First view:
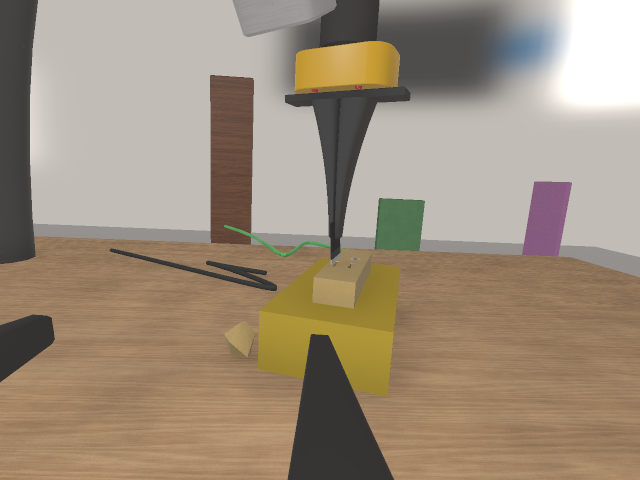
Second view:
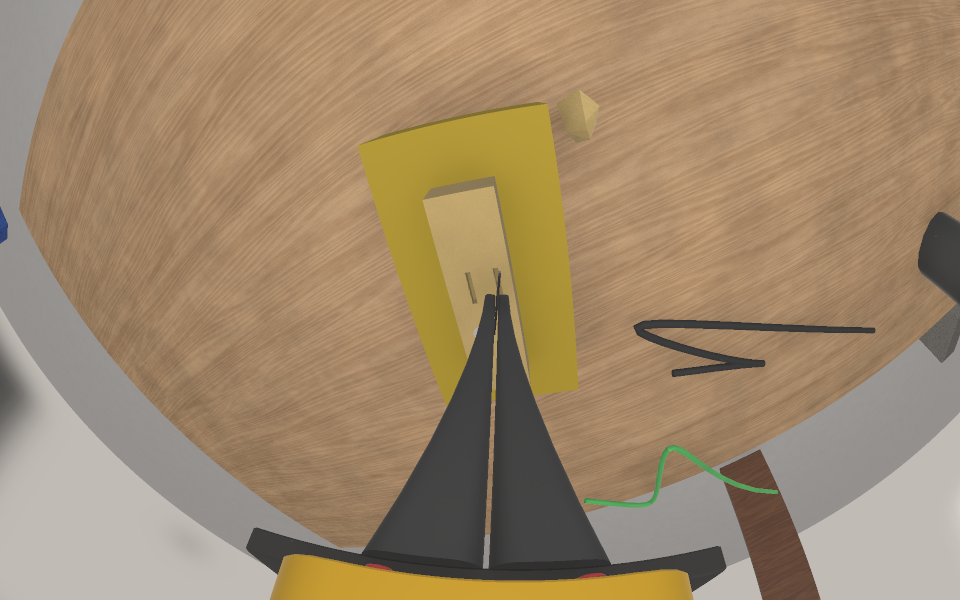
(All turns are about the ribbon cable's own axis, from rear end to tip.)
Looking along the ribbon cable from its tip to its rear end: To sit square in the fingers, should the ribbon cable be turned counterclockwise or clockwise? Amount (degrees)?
4° clockwise
